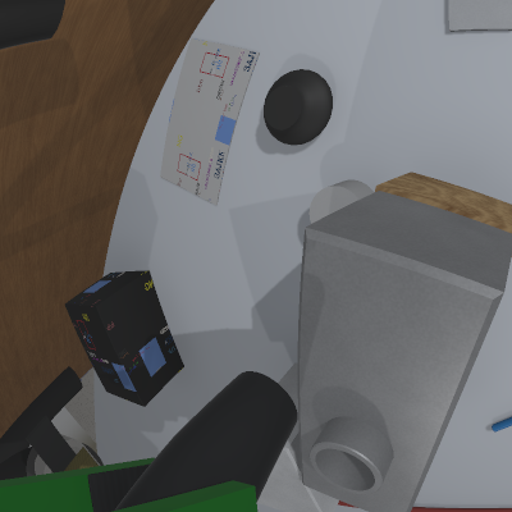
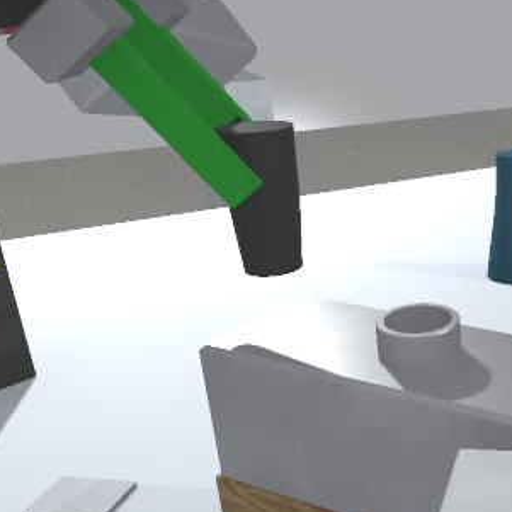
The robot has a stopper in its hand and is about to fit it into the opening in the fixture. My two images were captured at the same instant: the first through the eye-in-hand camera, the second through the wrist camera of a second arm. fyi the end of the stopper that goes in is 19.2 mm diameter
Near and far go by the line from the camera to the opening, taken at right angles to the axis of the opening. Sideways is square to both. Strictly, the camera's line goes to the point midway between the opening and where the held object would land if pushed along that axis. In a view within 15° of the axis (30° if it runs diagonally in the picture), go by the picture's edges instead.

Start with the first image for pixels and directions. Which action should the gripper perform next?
Move the stopper 25.7 mm to the right and 31.5 mm away from the viewer. Then guide it straight in.
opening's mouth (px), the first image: (344, 470)
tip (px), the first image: (265, 402)
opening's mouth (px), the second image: (417, 318)
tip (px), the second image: (273, 267)
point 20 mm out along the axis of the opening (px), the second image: (413, 253)
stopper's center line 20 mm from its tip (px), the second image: (264, 199)
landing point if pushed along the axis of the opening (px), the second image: (280, 316)
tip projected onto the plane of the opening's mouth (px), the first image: (300, 359)
